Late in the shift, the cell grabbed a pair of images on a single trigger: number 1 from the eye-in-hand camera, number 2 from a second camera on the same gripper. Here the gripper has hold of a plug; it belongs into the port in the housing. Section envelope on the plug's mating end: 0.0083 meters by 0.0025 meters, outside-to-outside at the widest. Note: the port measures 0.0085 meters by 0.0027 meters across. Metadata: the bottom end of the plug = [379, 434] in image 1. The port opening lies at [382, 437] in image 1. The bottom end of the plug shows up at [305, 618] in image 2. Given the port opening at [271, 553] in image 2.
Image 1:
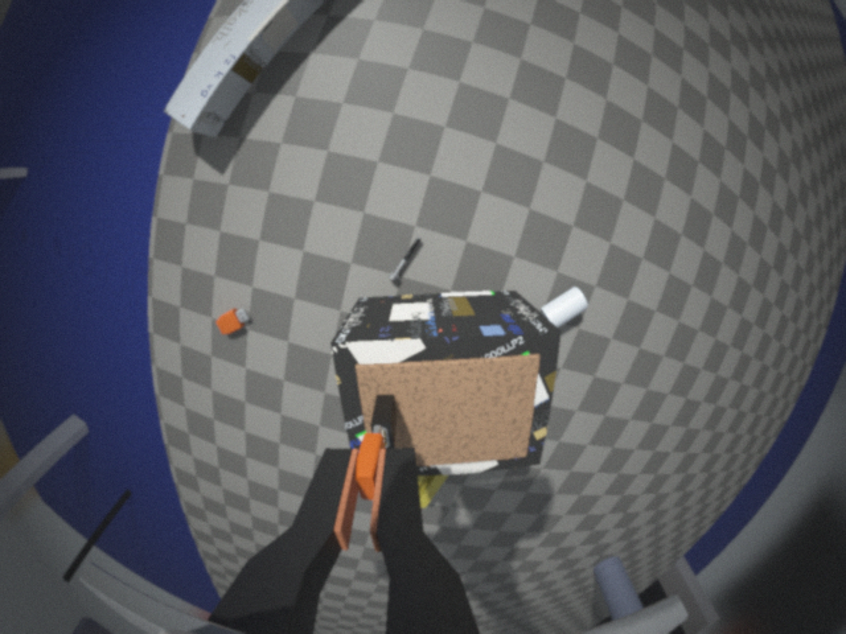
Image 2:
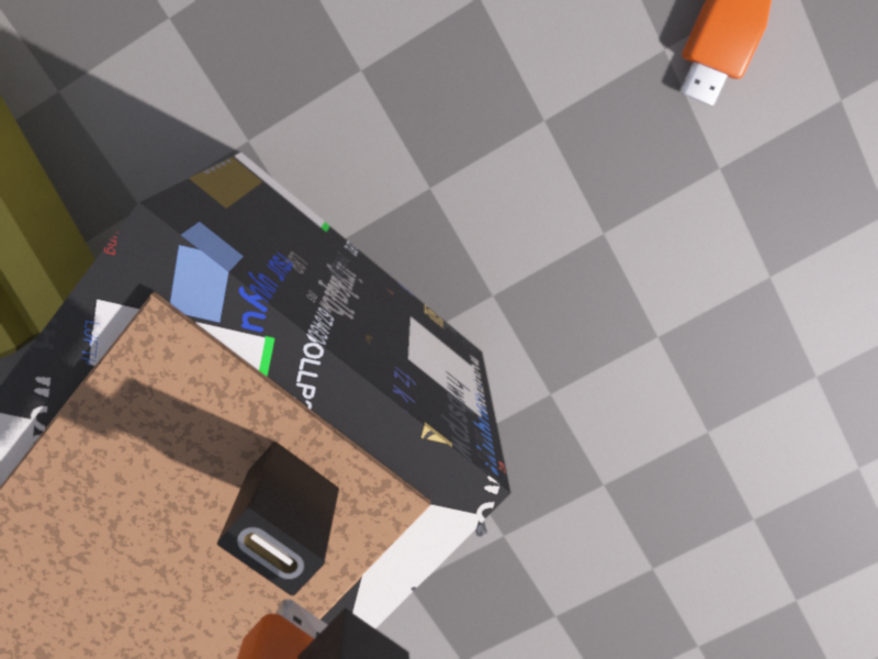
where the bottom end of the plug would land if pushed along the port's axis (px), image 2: [313, 585]

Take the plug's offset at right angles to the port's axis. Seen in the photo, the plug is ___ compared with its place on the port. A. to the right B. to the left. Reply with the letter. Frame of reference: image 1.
B

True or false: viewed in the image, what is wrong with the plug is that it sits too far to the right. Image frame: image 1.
False

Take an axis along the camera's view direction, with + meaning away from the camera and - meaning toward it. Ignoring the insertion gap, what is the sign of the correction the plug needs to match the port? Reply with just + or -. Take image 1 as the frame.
+

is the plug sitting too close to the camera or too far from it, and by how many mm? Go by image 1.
too close to the camera, 7.4 mm

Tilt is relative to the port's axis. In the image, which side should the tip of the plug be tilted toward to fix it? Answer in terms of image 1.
Left

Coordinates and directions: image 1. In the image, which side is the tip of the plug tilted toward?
Right
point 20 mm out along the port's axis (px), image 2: [238, 656]
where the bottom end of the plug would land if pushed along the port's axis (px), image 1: [381, 421]
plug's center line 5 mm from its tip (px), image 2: [300, 643]

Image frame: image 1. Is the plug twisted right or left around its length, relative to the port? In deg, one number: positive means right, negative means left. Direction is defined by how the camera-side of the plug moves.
0.0

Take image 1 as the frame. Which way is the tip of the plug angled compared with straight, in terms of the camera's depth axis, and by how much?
Toward the camera, 1.9°
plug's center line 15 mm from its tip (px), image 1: [371, 465]
